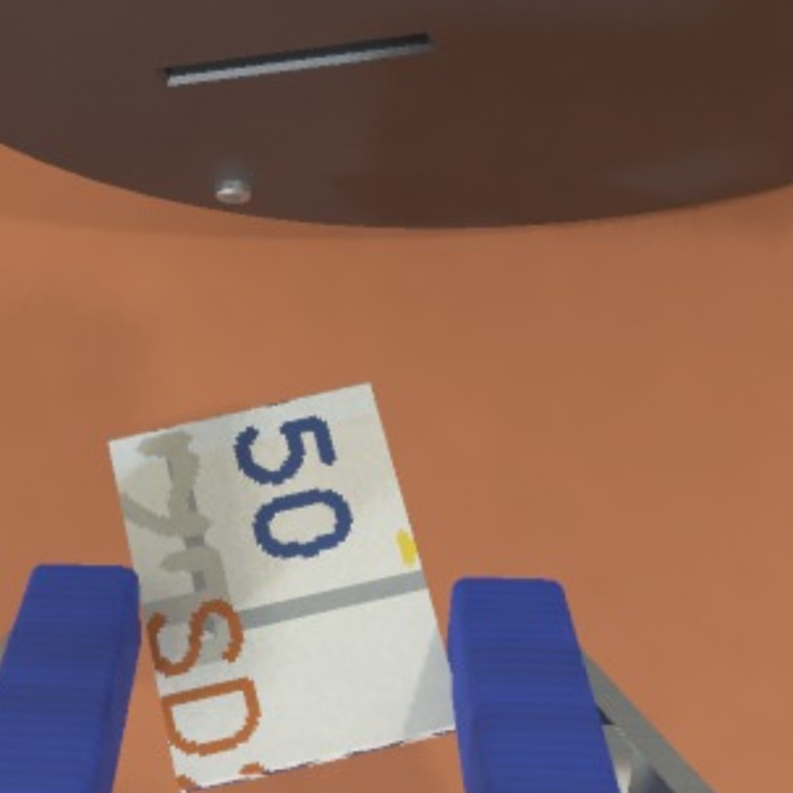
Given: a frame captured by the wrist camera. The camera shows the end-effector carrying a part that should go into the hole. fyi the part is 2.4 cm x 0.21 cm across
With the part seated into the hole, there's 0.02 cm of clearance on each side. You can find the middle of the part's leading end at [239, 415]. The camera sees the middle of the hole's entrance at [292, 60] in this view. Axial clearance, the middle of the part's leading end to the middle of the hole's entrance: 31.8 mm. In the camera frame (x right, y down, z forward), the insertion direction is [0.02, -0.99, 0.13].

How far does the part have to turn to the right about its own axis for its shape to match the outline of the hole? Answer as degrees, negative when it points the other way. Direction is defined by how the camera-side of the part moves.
-16
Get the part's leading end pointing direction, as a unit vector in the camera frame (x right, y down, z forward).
[-0.21, -0.91, 0.35]
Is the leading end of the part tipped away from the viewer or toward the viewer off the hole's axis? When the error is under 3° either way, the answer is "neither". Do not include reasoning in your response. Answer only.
Away
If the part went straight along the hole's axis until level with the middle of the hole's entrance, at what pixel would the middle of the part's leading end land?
[245, 81]
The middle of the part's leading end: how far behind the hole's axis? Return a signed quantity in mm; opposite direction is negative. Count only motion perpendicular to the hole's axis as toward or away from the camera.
+4.3
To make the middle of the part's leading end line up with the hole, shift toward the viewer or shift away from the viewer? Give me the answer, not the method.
Toward
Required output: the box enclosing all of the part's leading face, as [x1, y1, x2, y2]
[107, 381, 369, 449]
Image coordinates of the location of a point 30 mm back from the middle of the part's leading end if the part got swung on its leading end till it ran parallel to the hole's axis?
[233, 752]
